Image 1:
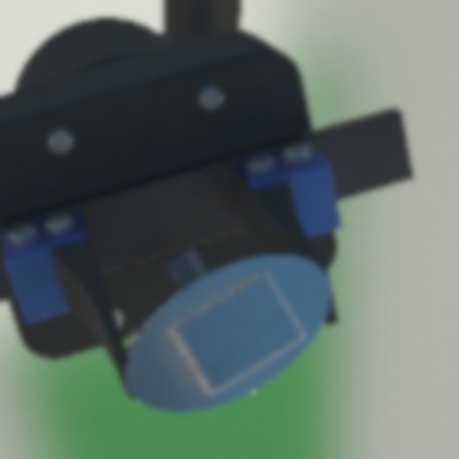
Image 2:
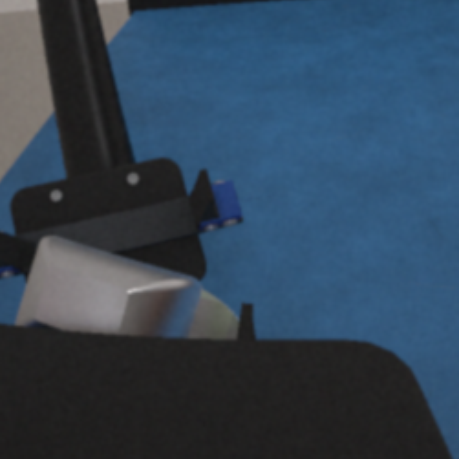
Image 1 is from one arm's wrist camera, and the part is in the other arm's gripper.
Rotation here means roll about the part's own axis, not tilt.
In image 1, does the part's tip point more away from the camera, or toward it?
Toward

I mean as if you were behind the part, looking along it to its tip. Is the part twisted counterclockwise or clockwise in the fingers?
Clockwise
